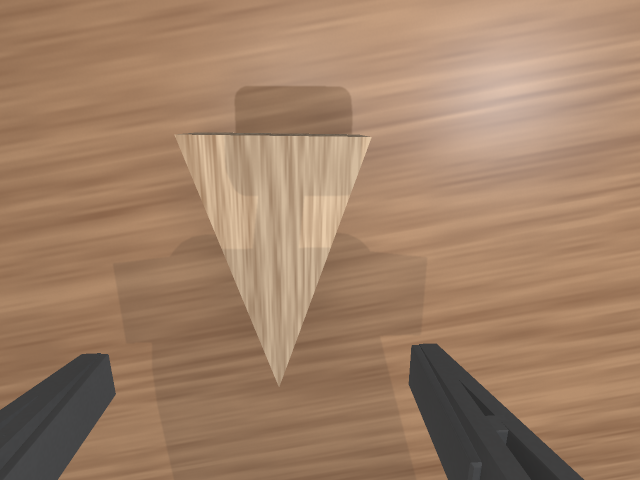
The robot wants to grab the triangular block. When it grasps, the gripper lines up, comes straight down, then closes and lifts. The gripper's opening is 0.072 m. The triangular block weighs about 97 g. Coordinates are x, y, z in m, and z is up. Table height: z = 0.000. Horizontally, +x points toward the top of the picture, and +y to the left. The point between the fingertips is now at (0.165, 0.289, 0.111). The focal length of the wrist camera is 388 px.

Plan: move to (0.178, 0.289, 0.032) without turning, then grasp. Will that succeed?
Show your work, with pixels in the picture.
Open fingertips: (195, 231) and (363, 228)
Their height above the table: 0.032 m
Way in: clear.
The fingers overlap it by 0.005 m from their tips.
Width at the pads: 0.053 m
Once gripped, the pads press on it about 20° from head-on.
Weight: about 97 g
Center of mass: (278, 220), 0.001 m horizontally from the middle of where it's gripped
The pads can hold that.
Answer: Yes.
